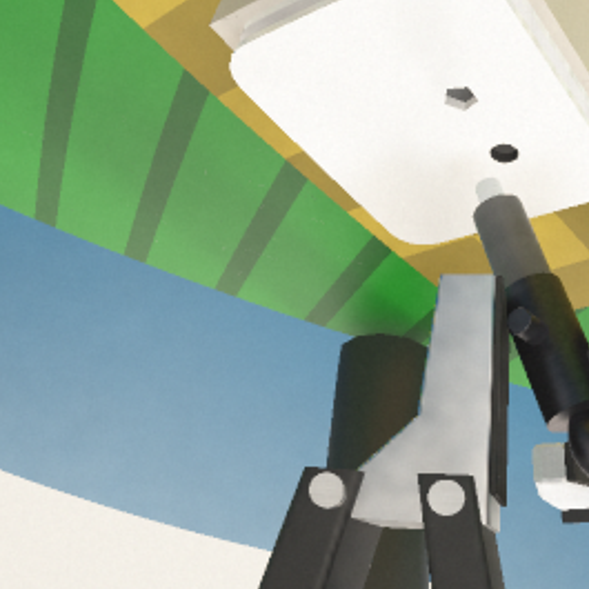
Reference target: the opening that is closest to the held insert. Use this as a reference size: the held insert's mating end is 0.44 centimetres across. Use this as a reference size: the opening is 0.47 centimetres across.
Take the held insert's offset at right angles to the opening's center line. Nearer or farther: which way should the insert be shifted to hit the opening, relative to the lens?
Farther
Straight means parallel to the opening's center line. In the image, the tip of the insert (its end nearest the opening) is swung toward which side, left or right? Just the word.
left
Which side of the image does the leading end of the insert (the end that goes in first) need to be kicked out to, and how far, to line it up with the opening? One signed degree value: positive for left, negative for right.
-20°
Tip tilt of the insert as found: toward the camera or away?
As found, the tip is tilted 2° away from the camera.
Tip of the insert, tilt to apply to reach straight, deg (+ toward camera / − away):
2°
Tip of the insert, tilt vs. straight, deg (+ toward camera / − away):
-2°
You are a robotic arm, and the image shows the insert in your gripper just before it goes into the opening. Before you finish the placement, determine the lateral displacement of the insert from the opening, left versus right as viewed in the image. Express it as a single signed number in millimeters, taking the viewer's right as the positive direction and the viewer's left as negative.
-2.5 mm
